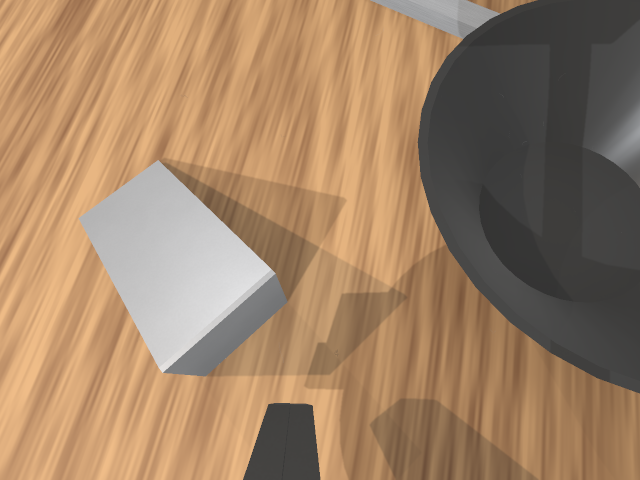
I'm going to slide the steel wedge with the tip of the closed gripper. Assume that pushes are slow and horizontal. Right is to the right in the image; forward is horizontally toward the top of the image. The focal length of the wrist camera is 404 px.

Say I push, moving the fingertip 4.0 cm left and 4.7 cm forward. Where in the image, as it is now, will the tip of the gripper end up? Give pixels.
(183, 272)

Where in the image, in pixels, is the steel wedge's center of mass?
(188, 272)

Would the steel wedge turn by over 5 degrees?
No

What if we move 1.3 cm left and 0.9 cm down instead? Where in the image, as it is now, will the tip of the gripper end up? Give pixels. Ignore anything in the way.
(256, 413)

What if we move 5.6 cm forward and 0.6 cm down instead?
(296, 253)

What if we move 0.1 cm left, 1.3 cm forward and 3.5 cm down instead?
(295, 374)

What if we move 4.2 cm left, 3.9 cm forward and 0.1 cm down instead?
(176, 294)

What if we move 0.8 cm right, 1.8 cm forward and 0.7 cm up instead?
(315, 354)

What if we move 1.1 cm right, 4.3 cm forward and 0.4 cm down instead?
(324, 286)

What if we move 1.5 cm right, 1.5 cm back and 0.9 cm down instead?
(338, 463)

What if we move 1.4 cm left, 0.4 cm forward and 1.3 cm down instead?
(255, 398)
